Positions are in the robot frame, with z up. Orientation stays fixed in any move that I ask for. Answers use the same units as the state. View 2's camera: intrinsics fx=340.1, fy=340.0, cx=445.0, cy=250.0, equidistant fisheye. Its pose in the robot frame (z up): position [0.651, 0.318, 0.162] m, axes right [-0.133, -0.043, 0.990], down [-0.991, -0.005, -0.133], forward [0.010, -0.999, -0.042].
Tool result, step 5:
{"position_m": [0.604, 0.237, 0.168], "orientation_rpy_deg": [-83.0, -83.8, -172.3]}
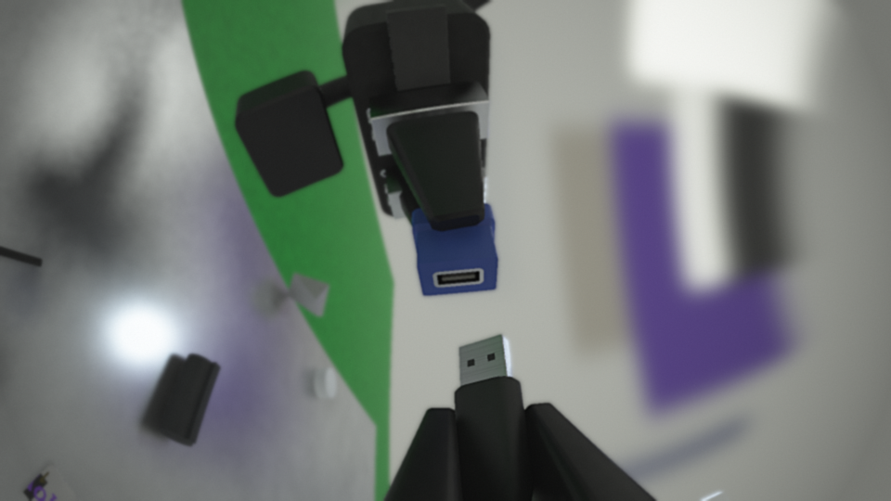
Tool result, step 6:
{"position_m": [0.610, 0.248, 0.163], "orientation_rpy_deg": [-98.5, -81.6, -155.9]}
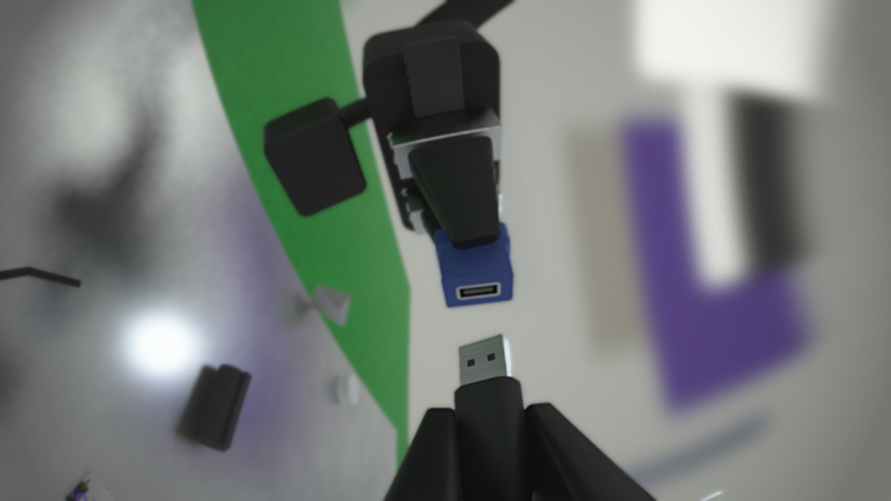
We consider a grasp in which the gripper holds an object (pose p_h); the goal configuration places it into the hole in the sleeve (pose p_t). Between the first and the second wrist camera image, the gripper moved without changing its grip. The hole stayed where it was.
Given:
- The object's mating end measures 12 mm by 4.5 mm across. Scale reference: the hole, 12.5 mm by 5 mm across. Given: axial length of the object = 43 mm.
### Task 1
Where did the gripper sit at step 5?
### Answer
[0.604, 0.237, 0.168]

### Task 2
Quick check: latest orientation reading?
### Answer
[-98.5, -81.6, -155.9]

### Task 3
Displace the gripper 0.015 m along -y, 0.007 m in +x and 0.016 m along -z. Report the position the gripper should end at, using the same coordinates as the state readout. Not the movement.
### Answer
[0.617, 0.233, 0.147]
